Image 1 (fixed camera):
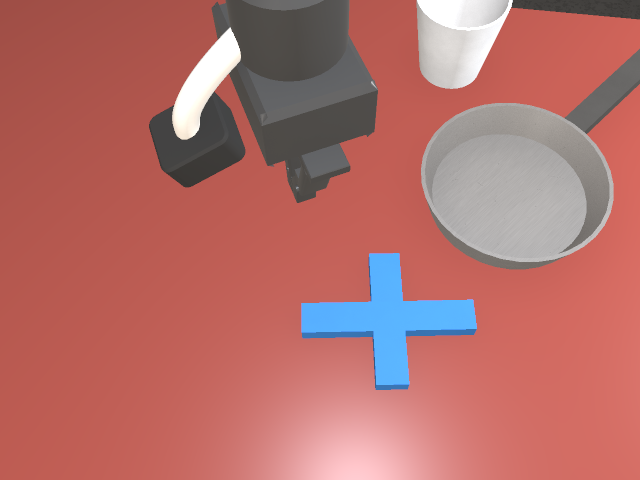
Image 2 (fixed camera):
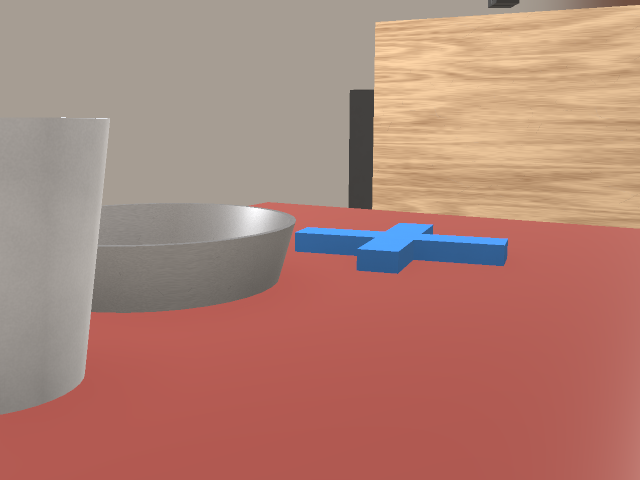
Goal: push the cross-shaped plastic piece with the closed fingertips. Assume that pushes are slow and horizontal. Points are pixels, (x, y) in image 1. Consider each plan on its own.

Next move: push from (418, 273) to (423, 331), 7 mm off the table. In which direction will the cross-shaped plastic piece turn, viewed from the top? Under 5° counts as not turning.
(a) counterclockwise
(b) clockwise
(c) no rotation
b

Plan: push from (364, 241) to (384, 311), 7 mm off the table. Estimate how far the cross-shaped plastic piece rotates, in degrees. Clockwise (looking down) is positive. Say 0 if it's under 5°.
0

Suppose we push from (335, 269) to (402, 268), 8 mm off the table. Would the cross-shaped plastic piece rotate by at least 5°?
Yes

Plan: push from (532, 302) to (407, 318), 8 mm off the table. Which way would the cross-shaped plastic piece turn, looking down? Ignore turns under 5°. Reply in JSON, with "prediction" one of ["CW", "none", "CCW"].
{"prediction": "none"}

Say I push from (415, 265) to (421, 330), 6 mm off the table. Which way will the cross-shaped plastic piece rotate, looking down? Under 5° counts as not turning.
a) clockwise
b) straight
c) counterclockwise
a

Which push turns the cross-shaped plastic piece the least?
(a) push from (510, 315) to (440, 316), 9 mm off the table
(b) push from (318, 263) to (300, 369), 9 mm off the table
(a)
